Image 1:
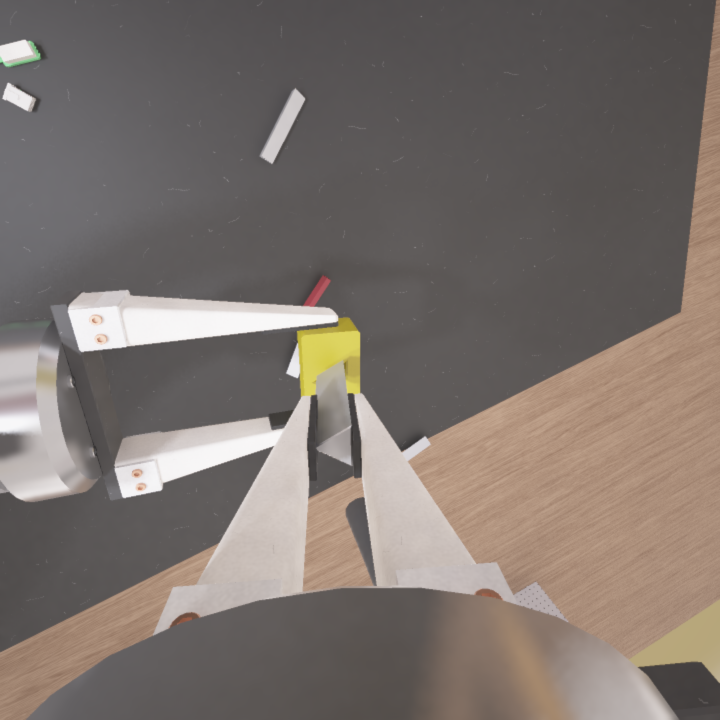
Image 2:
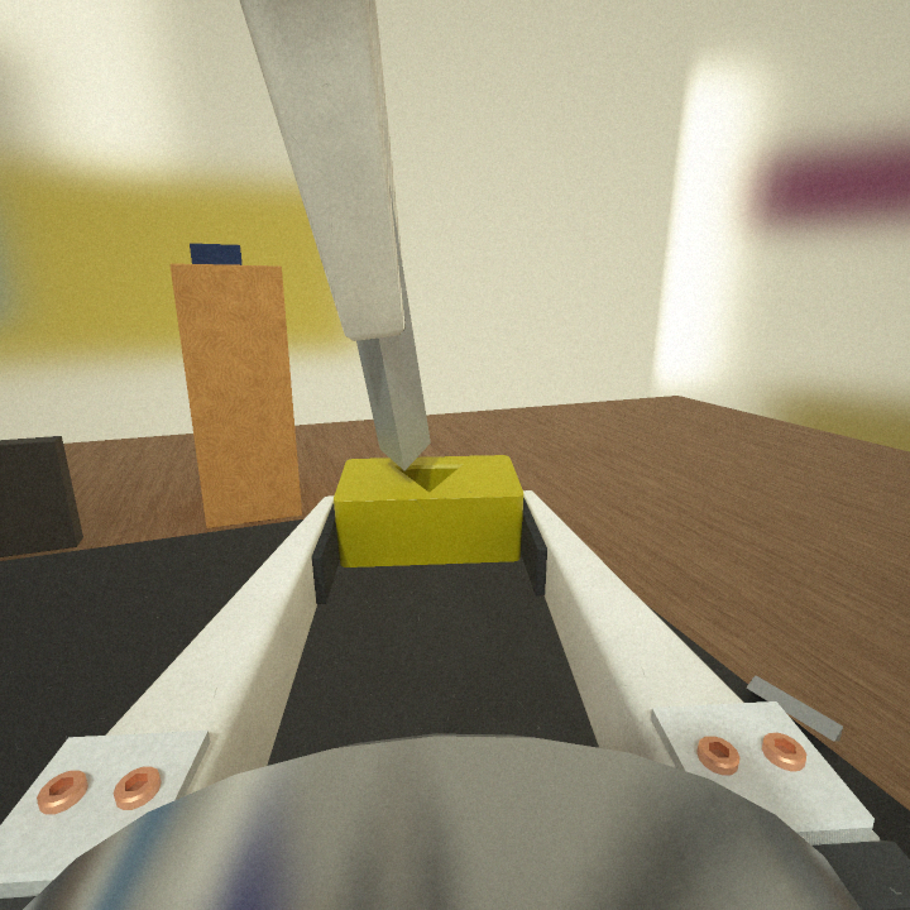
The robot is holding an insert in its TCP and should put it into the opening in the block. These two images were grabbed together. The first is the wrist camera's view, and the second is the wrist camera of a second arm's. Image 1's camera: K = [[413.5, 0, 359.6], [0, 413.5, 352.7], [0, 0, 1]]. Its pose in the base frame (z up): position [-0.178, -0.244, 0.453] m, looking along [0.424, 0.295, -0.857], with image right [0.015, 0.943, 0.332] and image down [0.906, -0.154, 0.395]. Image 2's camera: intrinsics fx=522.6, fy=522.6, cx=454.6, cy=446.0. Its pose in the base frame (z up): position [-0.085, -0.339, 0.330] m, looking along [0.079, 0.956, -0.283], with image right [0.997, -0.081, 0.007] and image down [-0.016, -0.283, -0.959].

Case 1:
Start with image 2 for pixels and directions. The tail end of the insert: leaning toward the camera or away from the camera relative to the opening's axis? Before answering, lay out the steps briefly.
If it were straight, the insert would be seen about 67° from end-on
It's seen about 58° from end-on
Its tail end leans 67 - 58 = 9° toward the camera, so its tip points away from the camera
Answer: Toward
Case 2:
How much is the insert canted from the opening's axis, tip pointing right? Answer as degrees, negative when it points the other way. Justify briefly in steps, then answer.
Tip at (405,455)
30 mm back along its center line: (386,354)
If it were straight, that would be at (400,347)
The difference has a component of 14.3 px left
At about 3.98 px/mm, that's 14.3 / 3.98 = 3.6 mm
Its tail end leans asin(3.6 / 30) = 7° that way, so its tip points right
Answer: +7
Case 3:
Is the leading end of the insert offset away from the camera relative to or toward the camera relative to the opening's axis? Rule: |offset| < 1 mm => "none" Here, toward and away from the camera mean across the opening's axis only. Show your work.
Image 2: tip at (405,455), opening at (428,473)
Image 1: tip at (334,374), opening at (336,380)
Let g be the gap along the axis, d the offset away from image 2's camera, and s the offset to the right in image 2
s ≈ -6.5 mm
In image 2 it looks 5.2 mm out along the axis: 0.91 g + 0.42 d + 0.01 s = 5.2
In image 1 it looks 0.3 mm across the axis (right is positive): 0.95 d - 0.3 s = 0.3
Solving: g = 6.6 mm, d = -1.7 mm
Answer: Toward
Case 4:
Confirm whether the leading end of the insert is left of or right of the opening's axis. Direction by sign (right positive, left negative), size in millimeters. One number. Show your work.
Tip at (405,455), opening at (428,473)
Gap along the axis ≈ 6.6 mm
Pushed straight in, it lands at (406,476)
Its miss has a component of 22.7 px left
Scale that way ≈ 3.52 px/mm
Offset = 22.7 / 3.52 = 6.4 mm
Answer: -6.4
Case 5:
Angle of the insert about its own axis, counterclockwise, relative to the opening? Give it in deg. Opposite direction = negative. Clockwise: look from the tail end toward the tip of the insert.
0
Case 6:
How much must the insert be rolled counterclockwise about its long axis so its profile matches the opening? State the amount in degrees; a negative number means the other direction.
0
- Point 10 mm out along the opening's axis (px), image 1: (340,389)
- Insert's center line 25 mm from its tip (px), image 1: (335,395)
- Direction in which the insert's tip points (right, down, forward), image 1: [-0.08, -0.29, 0.95]
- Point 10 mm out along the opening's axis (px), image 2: (428,441)
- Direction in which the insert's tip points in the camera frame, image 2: [0.11, 0.85, 0.52]
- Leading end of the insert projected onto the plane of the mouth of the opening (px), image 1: (331,368)
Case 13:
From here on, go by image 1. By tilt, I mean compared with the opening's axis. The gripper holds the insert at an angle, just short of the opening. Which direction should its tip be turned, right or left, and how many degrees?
Left, 7 degrees
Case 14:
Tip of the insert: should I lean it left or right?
Left.
